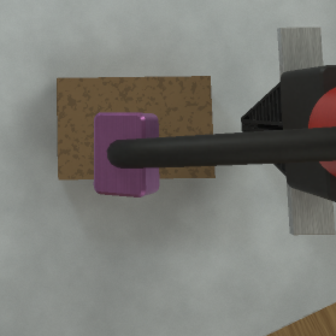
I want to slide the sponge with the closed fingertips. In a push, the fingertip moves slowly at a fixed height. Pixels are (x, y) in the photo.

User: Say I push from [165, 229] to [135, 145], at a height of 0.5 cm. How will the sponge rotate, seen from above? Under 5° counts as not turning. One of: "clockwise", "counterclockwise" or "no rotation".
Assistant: no rotation
